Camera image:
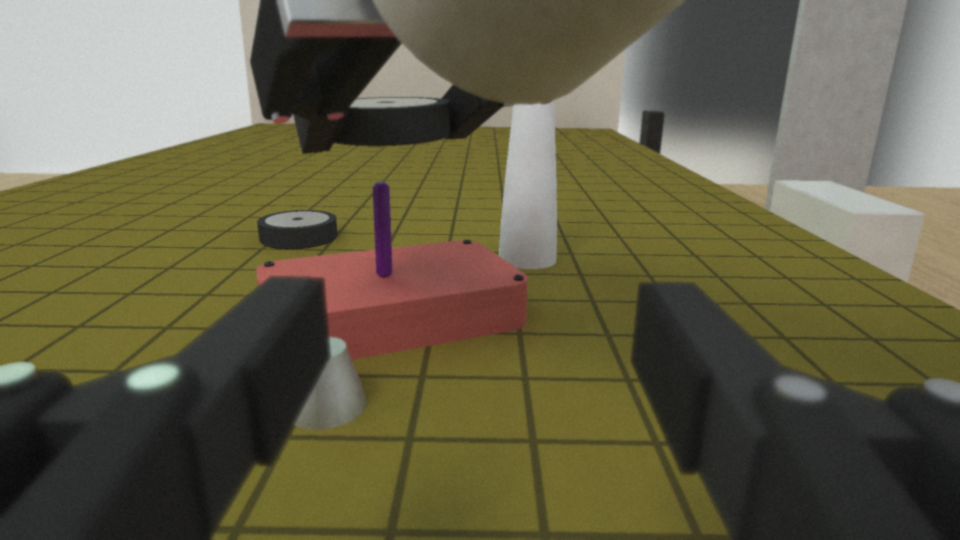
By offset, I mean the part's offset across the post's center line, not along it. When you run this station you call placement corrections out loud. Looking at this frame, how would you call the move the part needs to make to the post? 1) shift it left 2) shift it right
1
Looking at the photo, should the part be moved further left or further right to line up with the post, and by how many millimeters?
Further left, 3 mm
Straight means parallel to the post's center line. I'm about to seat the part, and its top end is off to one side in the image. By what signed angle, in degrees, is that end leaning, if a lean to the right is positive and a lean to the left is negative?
-2°
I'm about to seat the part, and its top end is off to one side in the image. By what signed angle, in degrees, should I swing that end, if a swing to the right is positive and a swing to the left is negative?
2°
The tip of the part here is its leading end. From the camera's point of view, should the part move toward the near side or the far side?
Toward the far side.
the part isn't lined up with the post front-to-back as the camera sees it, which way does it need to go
back, away from the camera
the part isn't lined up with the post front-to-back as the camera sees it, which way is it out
forward, toward the camera
